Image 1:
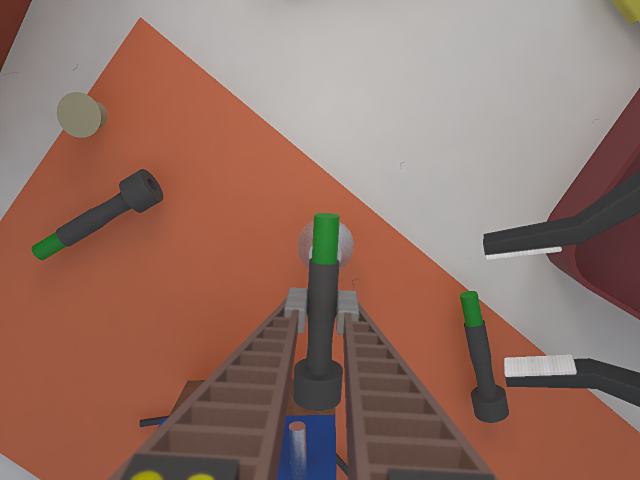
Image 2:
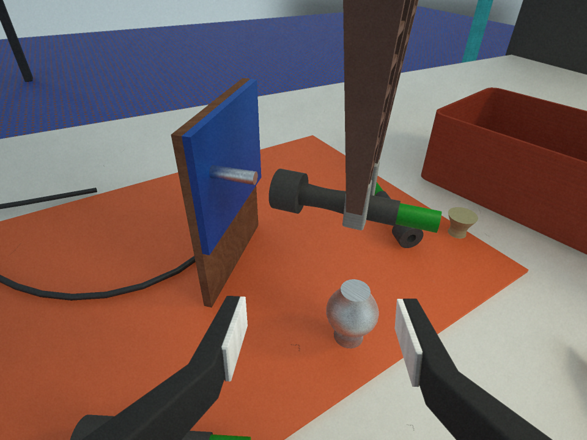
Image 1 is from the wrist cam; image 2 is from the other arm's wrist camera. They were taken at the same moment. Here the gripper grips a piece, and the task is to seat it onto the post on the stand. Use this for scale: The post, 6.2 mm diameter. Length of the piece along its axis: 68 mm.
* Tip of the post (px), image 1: (297, 426)
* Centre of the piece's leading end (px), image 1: (317, 397)
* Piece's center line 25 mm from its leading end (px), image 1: (320, 334)
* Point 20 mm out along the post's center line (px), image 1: (294, 377)
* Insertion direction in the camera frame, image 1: [0.03, 0.97, 0.24]
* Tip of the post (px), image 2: (255, 178)
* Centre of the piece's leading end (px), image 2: (276, 188)
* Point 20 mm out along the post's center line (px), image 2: (297, 184)
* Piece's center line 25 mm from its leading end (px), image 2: (332, 199)
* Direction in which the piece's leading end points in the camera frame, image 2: [-0.94, -0.21, 0.27]
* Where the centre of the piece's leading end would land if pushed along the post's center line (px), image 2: (249, 184)
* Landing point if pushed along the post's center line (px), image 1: (318, 428)
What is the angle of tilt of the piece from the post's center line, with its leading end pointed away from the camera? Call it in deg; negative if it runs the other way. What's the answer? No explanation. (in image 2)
4
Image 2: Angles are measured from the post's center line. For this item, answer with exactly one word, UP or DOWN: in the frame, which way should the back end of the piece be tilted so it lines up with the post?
UP
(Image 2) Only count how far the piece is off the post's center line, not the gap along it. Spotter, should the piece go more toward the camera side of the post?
No
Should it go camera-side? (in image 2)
No.
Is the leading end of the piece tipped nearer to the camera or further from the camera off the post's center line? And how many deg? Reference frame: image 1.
0°
